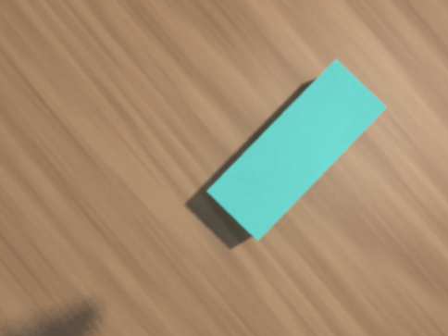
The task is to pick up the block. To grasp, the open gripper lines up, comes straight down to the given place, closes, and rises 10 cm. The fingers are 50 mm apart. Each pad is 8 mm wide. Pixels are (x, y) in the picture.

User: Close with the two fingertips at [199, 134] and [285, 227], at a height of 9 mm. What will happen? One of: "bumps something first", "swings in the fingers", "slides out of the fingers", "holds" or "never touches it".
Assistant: holds
